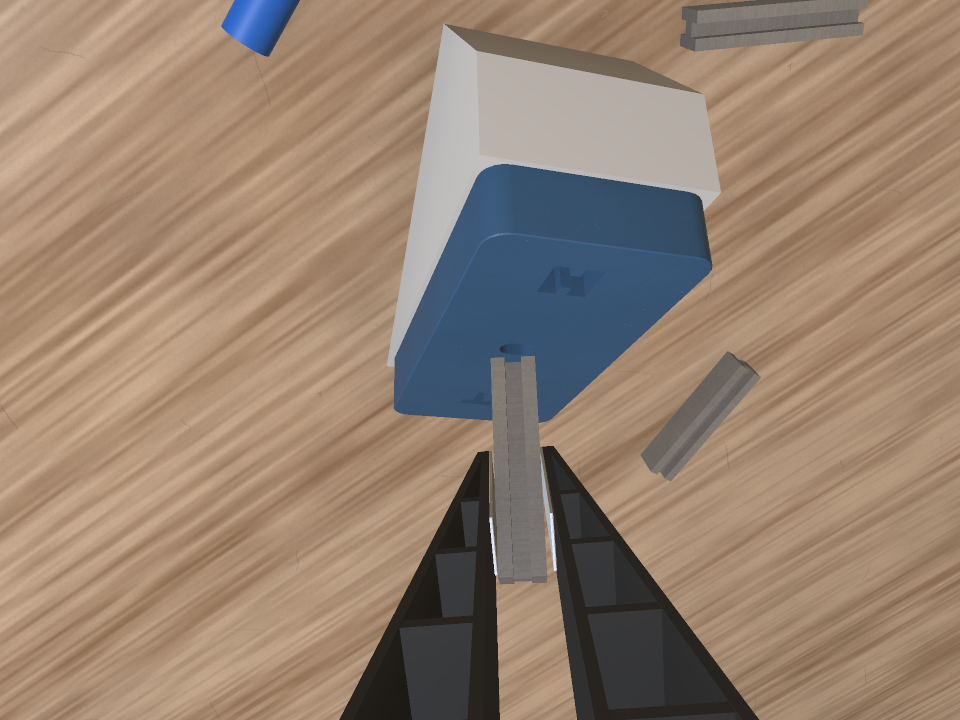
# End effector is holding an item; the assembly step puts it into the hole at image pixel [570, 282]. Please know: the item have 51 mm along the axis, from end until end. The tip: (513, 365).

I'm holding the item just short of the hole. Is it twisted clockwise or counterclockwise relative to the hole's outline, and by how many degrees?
Counterclockwise, 20 degrees.
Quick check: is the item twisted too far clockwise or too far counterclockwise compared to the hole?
counterclockwise
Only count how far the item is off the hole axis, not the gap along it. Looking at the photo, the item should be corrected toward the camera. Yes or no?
Yes
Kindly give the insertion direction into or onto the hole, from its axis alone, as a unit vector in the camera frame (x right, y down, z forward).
[-0.03, -0.92, 0.40]
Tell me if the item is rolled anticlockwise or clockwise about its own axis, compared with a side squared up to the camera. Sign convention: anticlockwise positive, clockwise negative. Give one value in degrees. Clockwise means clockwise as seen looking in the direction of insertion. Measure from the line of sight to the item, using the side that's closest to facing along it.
1
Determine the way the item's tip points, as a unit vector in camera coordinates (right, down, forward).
[-0.03, -0.92, 0.40]
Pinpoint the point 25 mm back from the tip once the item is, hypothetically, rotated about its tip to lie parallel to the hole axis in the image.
(517, 464)
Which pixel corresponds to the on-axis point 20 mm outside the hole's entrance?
(577, 363)
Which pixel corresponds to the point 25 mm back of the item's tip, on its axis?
(517, 464)
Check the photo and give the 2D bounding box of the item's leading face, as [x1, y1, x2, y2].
[490, 356, 534, 374]
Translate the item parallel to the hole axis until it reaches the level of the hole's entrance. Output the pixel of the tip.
(511, 324)
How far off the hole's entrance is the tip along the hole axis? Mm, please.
11.0 mm
